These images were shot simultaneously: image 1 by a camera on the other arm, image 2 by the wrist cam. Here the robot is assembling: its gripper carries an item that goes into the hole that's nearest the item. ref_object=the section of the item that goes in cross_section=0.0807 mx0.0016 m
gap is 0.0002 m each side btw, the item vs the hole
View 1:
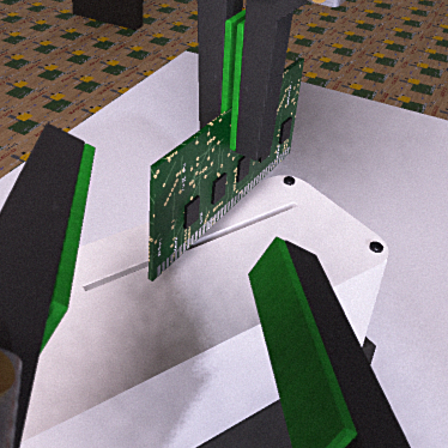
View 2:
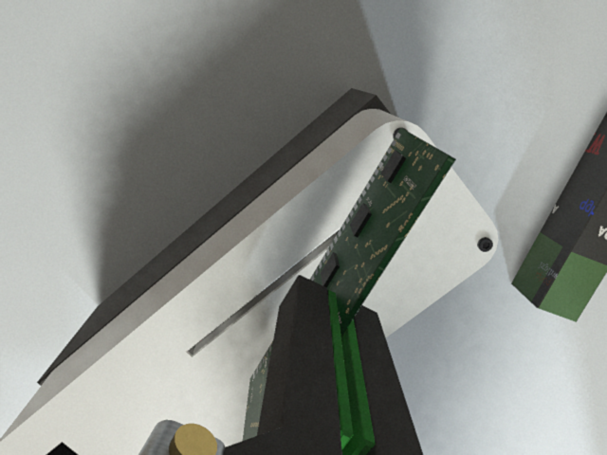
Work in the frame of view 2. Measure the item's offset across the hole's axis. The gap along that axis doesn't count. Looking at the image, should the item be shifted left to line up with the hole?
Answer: Yes

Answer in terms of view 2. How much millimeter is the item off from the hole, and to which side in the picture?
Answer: 8.4 mm to the right

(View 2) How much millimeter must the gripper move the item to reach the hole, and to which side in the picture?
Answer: 8.4 mm to the left

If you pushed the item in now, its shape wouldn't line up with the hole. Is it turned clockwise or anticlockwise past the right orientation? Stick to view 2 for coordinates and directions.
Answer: It's turned anticlockwise past it.

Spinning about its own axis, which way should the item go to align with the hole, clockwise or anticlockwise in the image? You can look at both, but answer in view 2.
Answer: It should go clockwise.

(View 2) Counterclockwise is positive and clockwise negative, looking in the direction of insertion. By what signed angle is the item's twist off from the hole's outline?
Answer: +21.1°

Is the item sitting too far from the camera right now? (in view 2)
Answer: No
